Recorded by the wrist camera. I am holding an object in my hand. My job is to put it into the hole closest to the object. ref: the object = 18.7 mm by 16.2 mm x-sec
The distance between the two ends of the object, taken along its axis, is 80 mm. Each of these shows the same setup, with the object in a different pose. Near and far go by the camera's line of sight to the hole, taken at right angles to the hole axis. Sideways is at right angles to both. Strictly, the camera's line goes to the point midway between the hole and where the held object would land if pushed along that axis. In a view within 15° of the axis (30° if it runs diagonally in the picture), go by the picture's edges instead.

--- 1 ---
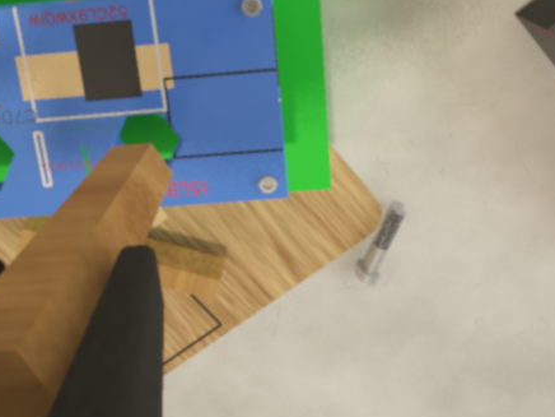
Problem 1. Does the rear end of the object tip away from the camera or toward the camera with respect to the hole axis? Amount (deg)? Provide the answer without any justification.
7.7° toward
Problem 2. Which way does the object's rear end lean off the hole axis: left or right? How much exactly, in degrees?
3.9° left
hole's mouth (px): [146, 143]

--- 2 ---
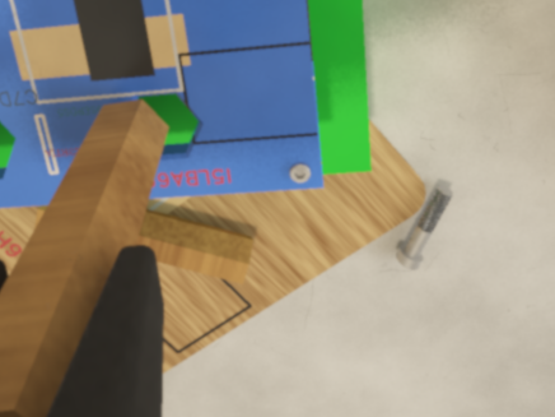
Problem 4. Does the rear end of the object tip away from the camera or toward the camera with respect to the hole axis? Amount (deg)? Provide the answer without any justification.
1.6° toward
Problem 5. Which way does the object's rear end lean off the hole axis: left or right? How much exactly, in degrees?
2.6° right
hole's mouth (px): [161, 127]

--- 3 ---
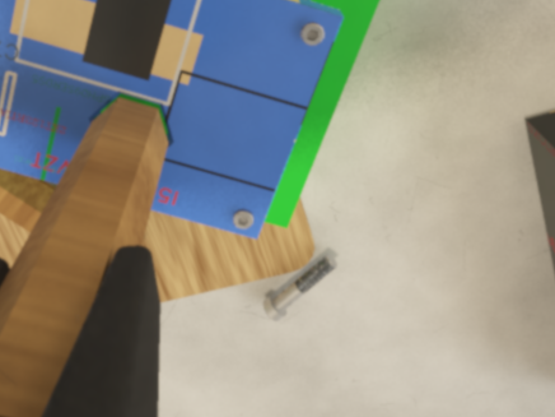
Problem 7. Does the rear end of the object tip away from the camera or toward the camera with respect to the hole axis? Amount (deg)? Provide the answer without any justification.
0.0°
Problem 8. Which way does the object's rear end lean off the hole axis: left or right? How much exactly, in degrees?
0.1° right
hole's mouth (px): [131, 130]

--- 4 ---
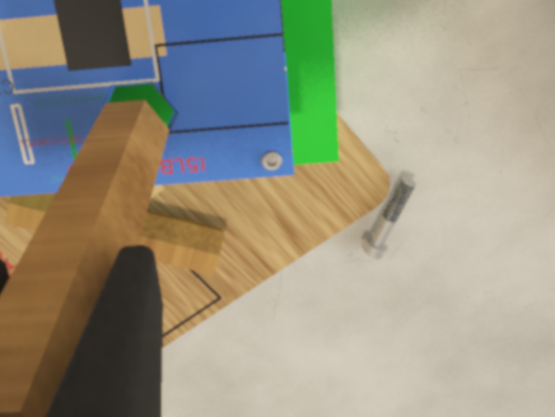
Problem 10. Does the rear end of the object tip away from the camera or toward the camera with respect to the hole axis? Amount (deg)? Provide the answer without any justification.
0.0°
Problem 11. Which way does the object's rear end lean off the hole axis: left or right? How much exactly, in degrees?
0.0°
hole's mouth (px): [137, 116]

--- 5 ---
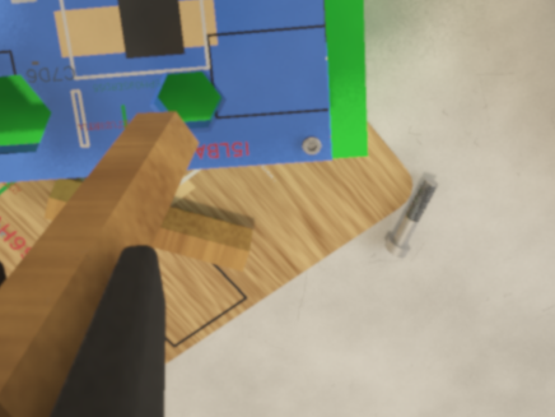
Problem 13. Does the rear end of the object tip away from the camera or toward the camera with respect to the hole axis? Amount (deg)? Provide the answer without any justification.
2.2° away
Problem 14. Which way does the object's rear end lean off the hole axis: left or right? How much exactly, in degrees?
6.3° left
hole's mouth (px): [187, 102]

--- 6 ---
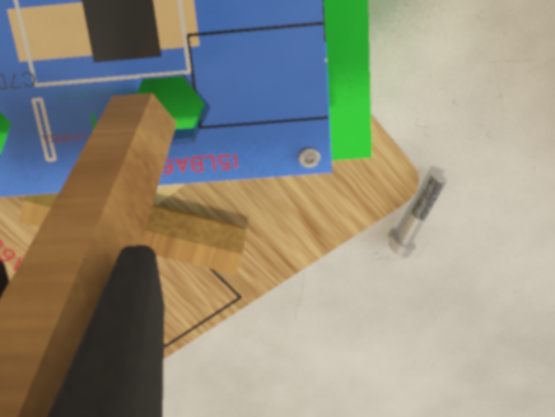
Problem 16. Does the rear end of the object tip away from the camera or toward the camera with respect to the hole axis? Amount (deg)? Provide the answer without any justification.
2.0° away
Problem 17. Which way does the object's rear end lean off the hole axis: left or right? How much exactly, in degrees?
1.2° left
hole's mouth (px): [166, 110]
